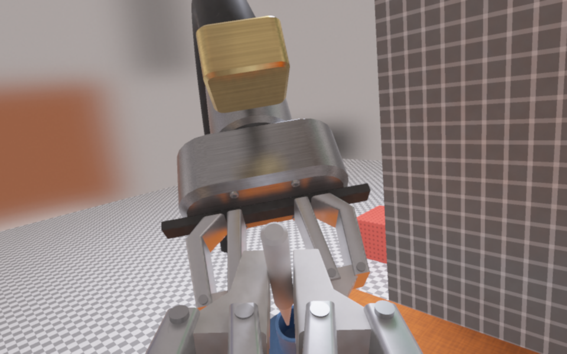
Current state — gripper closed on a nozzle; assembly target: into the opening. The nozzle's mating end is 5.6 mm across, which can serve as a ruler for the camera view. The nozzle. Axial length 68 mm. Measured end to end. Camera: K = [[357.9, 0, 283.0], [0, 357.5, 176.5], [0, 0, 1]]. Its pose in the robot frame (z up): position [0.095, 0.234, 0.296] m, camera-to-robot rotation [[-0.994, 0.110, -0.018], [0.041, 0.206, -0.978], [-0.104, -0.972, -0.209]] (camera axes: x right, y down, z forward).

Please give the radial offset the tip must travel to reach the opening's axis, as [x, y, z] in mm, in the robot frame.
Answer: [-2.2, -0.2, 0.1]
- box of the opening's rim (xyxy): [278, 308, 307, 338]
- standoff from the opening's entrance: 0.2 mm
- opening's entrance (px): x=293, y=322
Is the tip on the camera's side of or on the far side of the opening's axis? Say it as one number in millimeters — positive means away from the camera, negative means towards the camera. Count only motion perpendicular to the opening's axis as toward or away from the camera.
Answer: -0.2
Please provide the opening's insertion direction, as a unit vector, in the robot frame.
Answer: [0.00, -0.61, -0.79]
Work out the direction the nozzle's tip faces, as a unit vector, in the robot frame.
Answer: [0.00, -0.61, -0.79]
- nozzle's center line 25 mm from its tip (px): x=284, y=299
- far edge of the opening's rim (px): x=291, y=308
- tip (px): x=287, y=324
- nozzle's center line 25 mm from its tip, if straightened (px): x=284, y=299
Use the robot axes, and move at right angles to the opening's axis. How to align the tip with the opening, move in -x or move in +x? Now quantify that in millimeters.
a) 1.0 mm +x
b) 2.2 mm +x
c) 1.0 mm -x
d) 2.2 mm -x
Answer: d
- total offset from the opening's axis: 2.2 mm
